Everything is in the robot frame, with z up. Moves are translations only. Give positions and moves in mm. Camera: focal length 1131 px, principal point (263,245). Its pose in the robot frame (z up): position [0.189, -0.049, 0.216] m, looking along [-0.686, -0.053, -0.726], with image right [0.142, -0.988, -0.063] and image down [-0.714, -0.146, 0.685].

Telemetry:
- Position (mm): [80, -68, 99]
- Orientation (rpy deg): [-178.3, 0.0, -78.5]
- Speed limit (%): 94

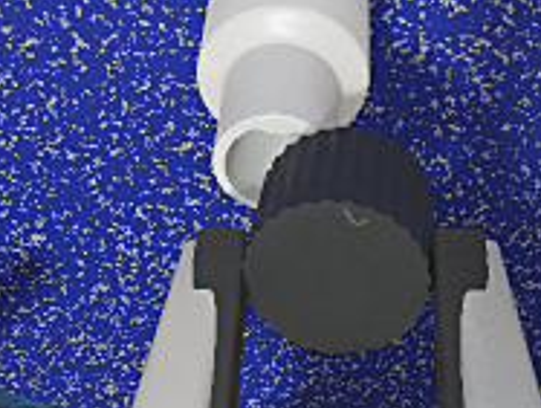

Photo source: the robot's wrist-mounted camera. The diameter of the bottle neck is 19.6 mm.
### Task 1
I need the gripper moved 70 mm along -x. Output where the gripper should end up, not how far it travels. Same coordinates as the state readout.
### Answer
[10, -68, 99]
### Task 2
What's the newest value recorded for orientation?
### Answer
[-178.3, 0.0, -78.5]
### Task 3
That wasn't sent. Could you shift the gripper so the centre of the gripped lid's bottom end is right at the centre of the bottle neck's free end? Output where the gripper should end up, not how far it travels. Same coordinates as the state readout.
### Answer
[78, -57, 91]
